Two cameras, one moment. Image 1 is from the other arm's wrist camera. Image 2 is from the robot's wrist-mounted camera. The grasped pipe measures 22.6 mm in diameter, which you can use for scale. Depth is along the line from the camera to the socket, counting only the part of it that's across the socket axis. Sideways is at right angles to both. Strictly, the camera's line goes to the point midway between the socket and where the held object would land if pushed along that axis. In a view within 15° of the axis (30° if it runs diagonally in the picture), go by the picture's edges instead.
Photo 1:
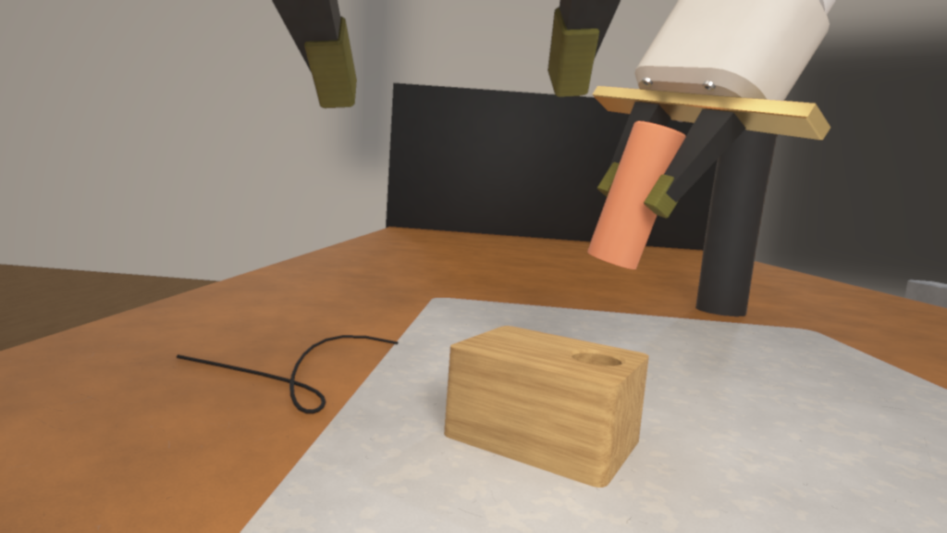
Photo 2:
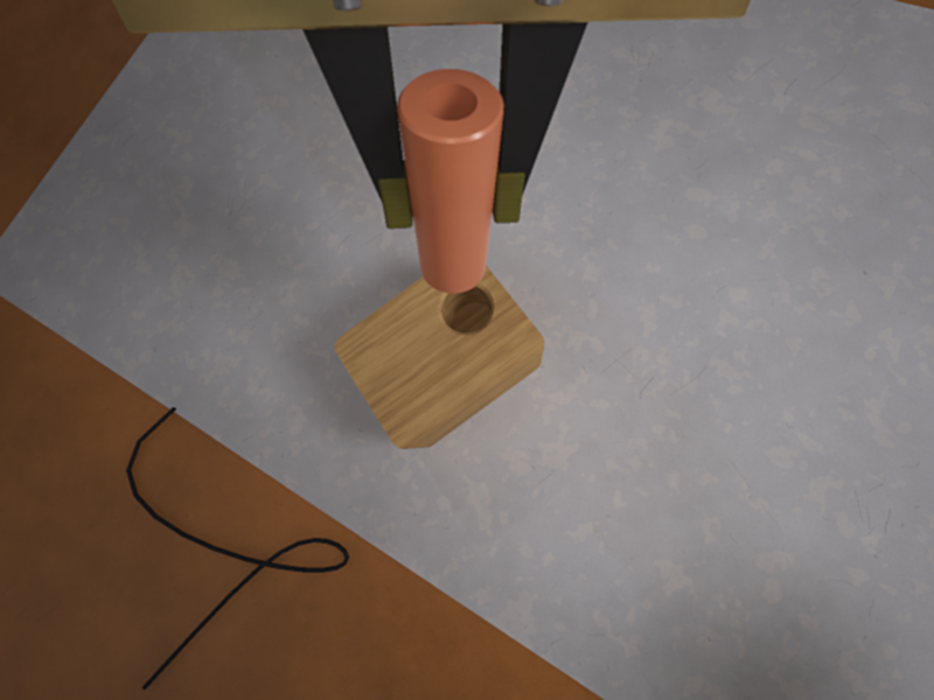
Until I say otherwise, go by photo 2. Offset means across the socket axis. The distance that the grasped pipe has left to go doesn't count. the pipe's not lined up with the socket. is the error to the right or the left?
to the right

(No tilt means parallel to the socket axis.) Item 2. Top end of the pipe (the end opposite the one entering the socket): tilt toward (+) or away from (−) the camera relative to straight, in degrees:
-6.0°

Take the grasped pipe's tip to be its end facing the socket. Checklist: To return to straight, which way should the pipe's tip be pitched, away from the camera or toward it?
The tip should be pitched 6.0° away from the camera.

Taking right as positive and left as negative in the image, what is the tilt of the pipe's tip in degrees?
-12.8°

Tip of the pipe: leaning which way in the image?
Left
